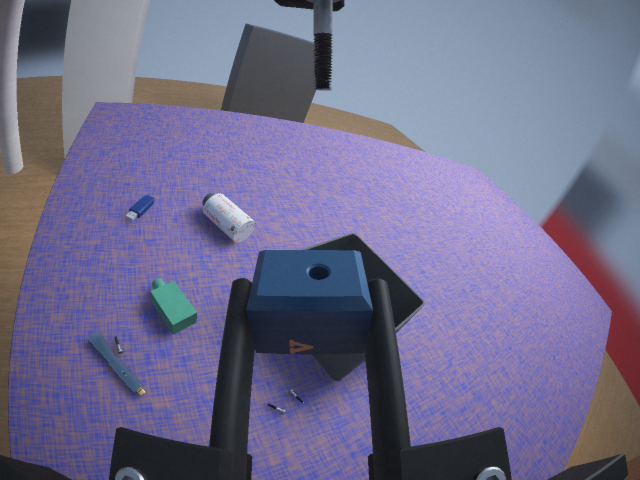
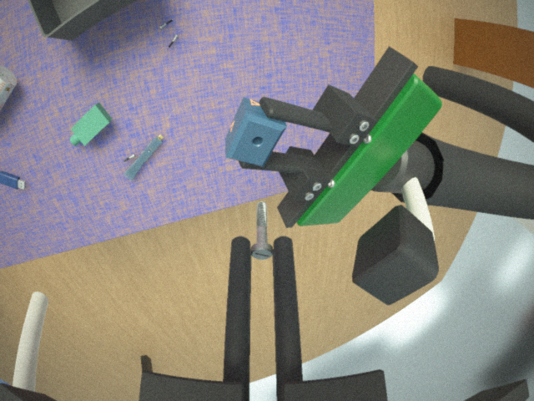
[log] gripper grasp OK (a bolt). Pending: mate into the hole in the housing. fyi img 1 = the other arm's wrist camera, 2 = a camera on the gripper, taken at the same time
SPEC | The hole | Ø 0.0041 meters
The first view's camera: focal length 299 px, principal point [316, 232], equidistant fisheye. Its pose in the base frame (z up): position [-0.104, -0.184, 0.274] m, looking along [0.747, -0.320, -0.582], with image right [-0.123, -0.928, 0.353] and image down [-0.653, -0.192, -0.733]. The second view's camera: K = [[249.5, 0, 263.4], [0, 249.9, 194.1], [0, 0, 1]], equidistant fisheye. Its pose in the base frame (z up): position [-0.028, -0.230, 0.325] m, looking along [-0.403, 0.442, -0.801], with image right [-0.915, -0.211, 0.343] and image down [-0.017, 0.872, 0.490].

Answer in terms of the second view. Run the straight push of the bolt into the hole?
No. Swing the bolt's tail end 7° to the right and 3° further from the camera, pivoting on its tip. Move the bolt 2 mm to the right and 2 mm further from the camera. Then guide it straight in.
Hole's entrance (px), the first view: [318, 271]
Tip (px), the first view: [322, 90]
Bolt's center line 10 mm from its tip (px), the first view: [323, 29]
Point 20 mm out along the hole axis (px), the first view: [321, 176]
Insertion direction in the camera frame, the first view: [-0.02, 0.84, 0.55]
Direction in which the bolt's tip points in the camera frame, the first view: [0.00, 0.90, 0.44]
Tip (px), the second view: [261, 204]
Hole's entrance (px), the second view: [257, 141]
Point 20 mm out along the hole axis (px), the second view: [264, 175]
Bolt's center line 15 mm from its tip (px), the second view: [261, 246]
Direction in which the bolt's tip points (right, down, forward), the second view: [-0.01, -0.71, 0.70]
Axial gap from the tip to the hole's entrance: 34 mm
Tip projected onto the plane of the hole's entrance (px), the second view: [251, 139]
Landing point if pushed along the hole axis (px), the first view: [318, 262]
